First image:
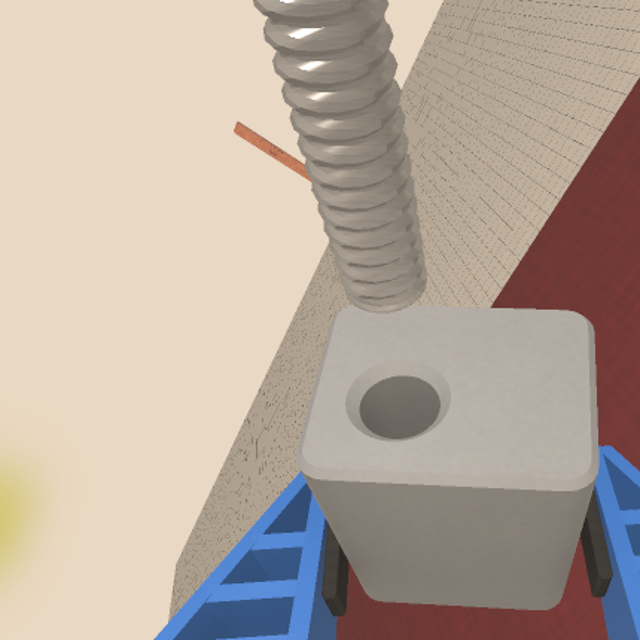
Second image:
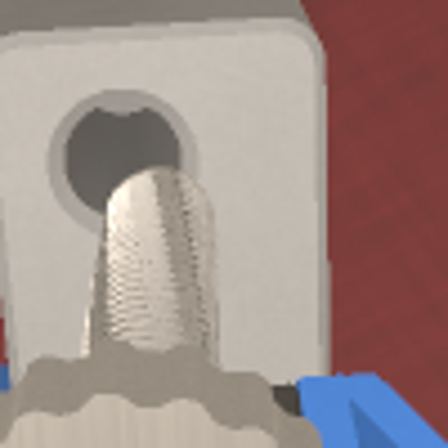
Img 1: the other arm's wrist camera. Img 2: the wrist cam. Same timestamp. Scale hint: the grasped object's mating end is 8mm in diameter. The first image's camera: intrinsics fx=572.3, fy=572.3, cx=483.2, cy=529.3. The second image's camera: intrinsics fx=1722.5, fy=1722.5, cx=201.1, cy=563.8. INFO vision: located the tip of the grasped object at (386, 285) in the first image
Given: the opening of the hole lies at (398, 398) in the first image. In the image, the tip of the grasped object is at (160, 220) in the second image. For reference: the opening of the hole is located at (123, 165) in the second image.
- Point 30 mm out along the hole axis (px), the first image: (330, 88)
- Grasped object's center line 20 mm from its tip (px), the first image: (326, 20)
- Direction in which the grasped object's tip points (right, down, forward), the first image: [0.03, 0.43, 0.90]
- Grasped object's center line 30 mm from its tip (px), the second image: (148, 378)
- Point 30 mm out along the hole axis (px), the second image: (125, 298)
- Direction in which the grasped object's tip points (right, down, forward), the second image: [0.00, -0.47, 0.88]
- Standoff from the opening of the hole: 12.9 mm
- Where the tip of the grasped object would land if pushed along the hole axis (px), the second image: (156, 169)
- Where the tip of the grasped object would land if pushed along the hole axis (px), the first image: (405, 381)
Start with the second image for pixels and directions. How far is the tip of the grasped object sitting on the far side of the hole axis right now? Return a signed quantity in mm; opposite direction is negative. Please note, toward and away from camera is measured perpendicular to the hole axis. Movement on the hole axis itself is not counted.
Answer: 0.4
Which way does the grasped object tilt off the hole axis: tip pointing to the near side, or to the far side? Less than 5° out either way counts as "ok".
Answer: ok
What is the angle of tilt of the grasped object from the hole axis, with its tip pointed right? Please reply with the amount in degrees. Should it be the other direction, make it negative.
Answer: 2
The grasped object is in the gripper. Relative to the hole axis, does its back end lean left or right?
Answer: Left
